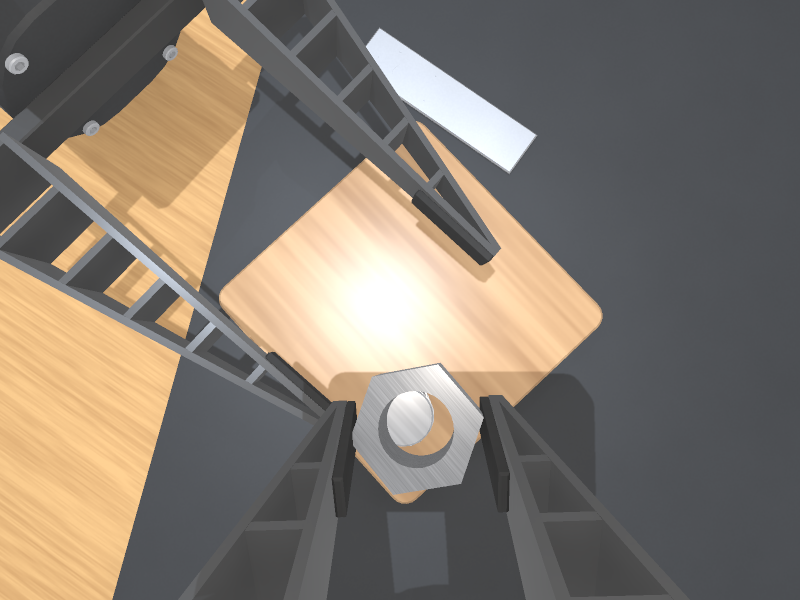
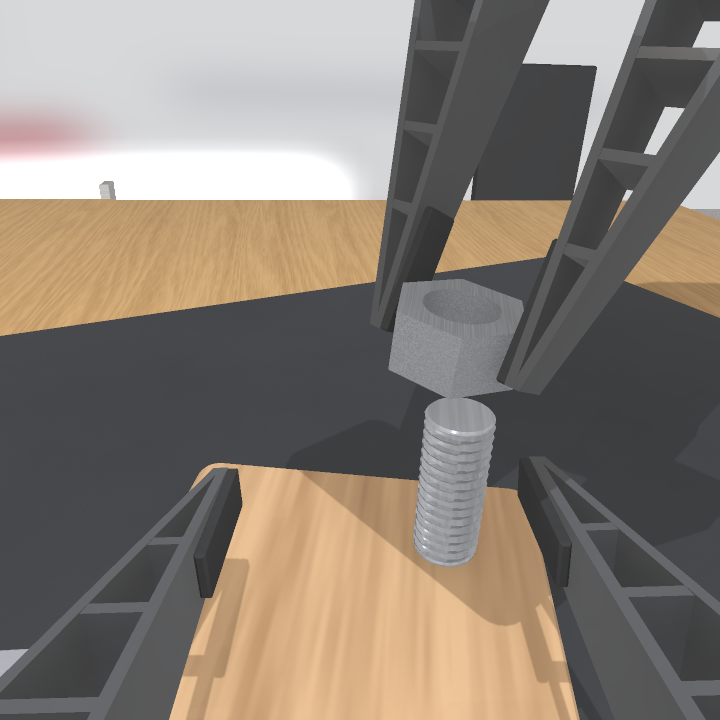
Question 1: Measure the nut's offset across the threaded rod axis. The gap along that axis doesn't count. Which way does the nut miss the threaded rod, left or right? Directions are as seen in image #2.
left
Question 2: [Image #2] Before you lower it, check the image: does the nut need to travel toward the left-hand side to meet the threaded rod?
No
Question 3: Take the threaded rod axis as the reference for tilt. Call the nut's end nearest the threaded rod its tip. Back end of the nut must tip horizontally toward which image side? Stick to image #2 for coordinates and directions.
Left
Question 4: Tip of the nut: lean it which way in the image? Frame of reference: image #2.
Right
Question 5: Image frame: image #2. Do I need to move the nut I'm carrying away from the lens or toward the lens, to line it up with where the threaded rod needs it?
I need to move it toward the lens.
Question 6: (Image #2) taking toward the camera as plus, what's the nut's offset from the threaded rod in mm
-2.2 mm
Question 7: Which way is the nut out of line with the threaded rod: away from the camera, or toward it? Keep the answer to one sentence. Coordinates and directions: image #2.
It is out of line away from the camera.
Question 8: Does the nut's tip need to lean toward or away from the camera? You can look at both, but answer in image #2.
It needs to lean toward the camera.
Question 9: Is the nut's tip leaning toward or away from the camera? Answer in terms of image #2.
It's leaning away from the camera.
